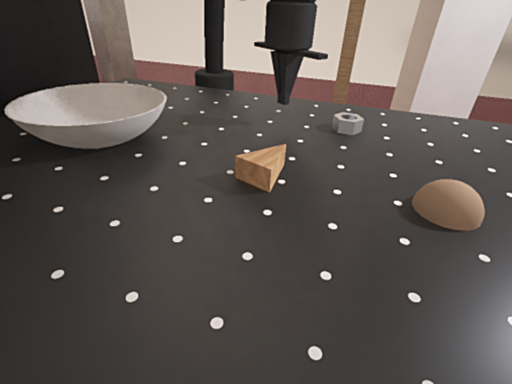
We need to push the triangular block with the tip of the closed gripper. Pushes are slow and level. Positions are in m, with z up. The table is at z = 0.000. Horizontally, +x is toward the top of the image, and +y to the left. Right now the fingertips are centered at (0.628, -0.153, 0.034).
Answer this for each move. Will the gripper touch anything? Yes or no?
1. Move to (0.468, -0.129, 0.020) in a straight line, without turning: Yes
